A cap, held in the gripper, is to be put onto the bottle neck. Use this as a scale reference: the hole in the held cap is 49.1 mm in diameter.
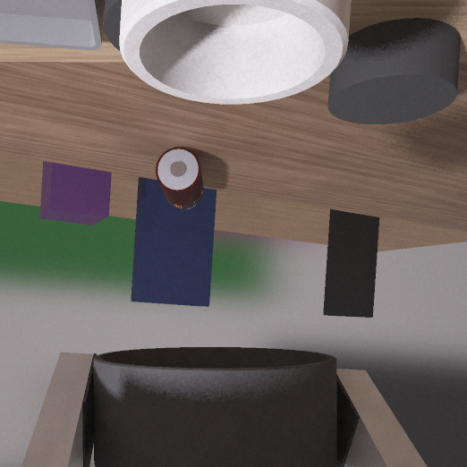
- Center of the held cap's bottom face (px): (212,355)
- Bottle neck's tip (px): (230,60)
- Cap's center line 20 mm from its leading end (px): (212,446)
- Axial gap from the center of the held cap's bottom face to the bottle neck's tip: 65 mm
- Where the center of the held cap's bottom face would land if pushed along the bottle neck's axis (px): (231,59)

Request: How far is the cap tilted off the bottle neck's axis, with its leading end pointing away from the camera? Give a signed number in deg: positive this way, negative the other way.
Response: 0

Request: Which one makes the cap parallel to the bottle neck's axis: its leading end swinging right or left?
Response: Right

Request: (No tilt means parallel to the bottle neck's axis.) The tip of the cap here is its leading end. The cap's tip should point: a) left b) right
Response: b
